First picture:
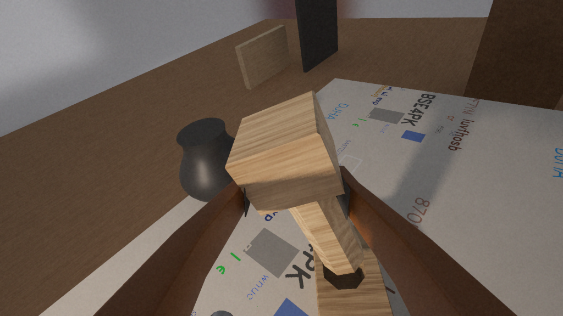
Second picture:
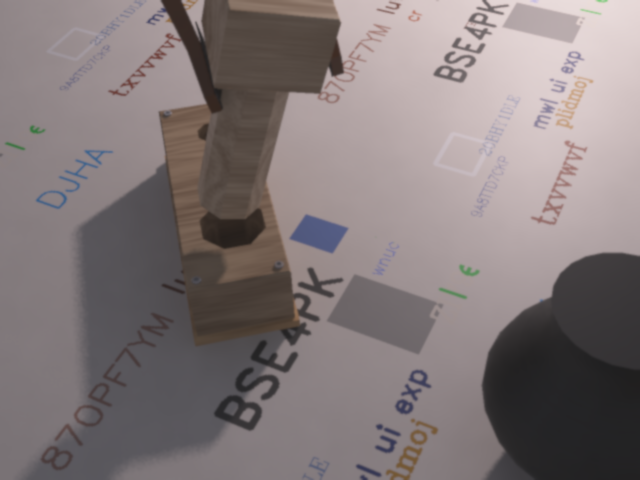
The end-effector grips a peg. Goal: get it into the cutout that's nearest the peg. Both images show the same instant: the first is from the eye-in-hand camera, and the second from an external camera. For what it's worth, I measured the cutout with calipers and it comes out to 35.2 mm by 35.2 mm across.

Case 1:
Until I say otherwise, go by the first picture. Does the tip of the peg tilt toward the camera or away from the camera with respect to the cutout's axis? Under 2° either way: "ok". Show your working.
Tip at [343, 254]
50 mm back along its center line: [322, 217]
If it were straight, that would be at [341, 217]
The difference has a component of 1.5 px away from the camera
At about 1.2 px/mm, that's 1.5 / 1.2 = 1.2 mm
Its back end leans asin(1.2 / 50) = 1° that way, so its tip points toward the camera
Answer: ok

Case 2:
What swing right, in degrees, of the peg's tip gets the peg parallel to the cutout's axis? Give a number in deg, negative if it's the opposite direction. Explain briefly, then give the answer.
Tip at [343, 254]
50 mm back along its center line: [322, 217]
If it were straight, that would be at [341, 217]
The difference has a component of 19.0 px left
At about 1.47 px/mm, that's 19.0 / 1.47 = 12.9 mm
Its back end leans asin(12.9 / 50) = 15° that way, so its tip points right
Answer: -15

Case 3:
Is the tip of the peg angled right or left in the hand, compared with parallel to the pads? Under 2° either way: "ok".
Right

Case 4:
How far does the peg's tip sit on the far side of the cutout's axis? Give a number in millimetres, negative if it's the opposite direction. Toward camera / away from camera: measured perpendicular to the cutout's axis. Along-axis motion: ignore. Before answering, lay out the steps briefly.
The first picture: tip at [343, 254], cutout at [343, 267]
The second picture: tip at [228, 196], cutout at [232, 224]
Let g be the gap along the axis, d the offset away from the first picture's camera, and s the offset to the right in the first picture
s ≈ 0.0 mm
In the first picture it looks 9.8 mm out along the axis: 0.44 g + 0.9 d = 9.8
In the second picture it looks 14.7 mm out along the axis: 0.7 g - 0.71 d + 0.06 s = 14.7
Solving: g = 21.4 mm, d = 0.4 mm
Answer: 0.4
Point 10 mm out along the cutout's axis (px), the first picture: [343, 262]
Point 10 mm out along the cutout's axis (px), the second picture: [230, 211]
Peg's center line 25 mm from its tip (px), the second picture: [236, 163]
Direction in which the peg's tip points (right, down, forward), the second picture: [-0.24, 0.65, 0.72]
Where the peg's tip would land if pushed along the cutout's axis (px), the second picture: [232, 224]
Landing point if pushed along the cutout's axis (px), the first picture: [343, 267]
